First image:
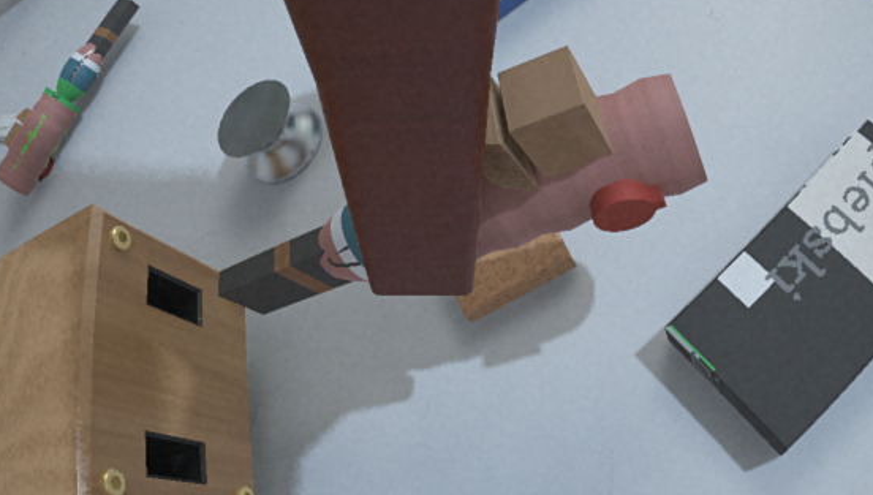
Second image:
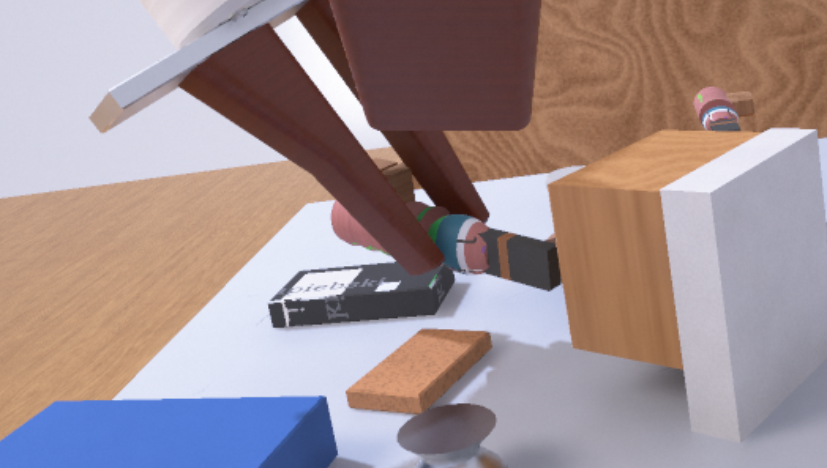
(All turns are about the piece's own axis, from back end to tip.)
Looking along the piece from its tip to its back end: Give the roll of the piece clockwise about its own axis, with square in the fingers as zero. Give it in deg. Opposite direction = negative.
14.4
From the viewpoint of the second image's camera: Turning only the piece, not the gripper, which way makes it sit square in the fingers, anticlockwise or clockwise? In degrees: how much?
14.4° anticlockwise
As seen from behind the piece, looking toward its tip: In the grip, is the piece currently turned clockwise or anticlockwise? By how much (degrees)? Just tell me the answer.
14.4° anticlockwise
